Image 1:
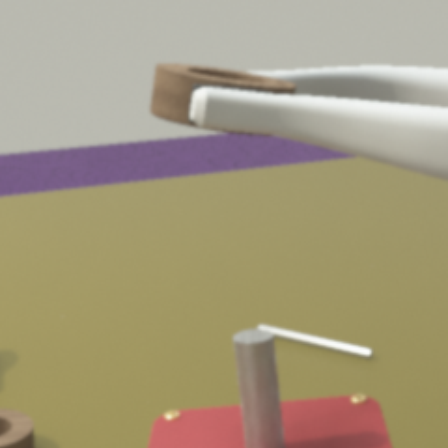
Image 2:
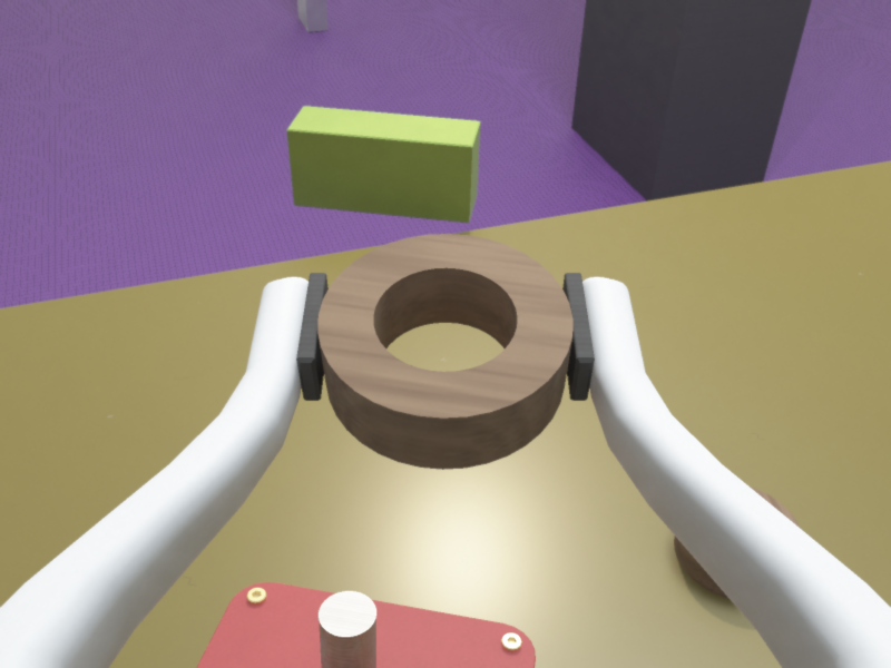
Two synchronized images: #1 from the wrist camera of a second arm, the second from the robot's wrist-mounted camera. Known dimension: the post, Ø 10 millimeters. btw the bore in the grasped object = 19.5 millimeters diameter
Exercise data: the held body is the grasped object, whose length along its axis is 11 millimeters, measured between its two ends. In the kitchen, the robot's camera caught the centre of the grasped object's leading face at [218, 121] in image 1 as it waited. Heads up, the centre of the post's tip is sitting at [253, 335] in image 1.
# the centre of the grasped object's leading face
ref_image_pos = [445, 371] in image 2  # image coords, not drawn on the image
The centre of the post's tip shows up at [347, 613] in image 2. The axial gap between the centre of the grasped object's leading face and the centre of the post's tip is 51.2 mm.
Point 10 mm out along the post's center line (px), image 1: [249, 297]
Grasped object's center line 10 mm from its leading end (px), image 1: [225, 80]
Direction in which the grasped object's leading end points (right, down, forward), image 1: [-0.13, 0.94, 0.32]
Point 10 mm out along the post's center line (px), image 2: [346, 572]
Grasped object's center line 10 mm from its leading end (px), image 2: [445, 323]
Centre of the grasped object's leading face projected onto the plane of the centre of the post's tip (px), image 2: [433, 613]
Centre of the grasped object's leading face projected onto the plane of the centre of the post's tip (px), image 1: [240, 318]
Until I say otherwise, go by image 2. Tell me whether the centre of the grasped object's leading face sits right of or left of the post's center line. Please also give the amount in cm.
1.50 cm right
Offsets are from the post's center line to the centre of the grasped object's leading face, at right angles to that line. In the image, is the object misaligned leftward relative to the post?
No
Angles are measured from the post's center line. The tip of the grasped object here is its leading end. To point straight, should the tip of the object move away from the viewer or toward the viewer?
toward
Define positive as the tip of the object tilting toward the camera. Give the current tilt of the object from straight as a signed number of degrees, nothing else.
-15
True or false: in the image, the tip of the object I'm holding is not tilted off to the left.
True
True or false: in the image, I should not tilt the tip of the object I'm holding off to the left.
False
